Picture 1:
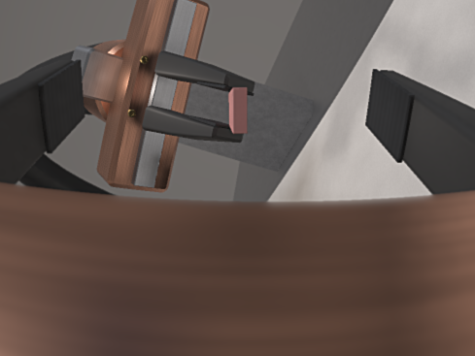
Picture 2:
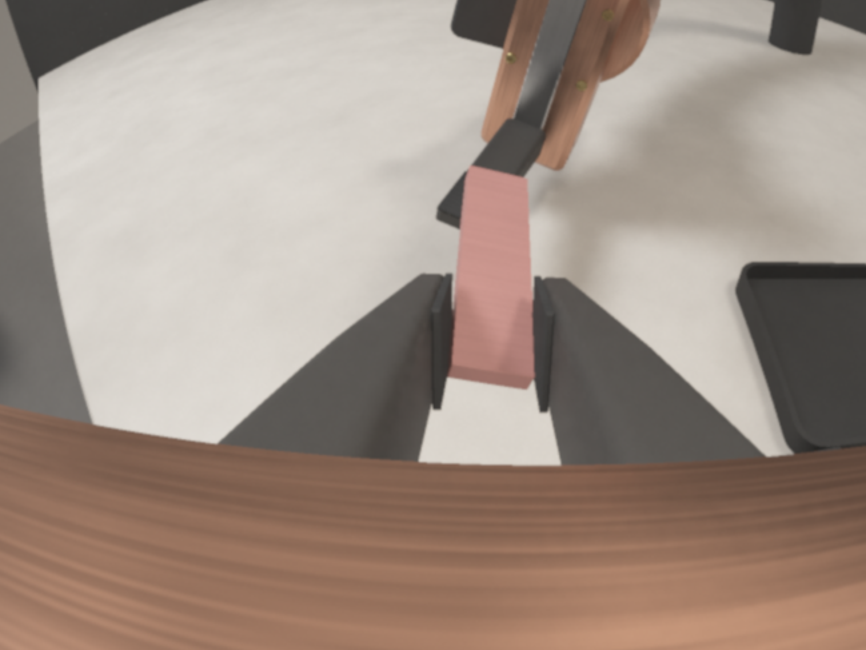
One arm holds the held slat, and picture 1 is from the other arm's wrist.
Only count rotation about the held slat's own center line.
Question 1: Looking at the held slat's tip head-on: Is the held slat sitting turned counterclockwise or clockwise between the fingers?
counterclockwise

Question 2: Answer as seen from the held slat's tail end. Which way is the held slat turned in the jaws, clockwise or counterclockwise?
clockwise

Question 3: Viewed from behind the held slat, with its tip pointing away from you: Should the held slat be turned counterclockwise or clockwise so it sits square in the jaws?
counterclockwise

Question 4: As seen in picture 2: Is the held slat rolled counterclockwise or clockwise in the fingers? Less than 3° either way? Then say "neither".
clockwise
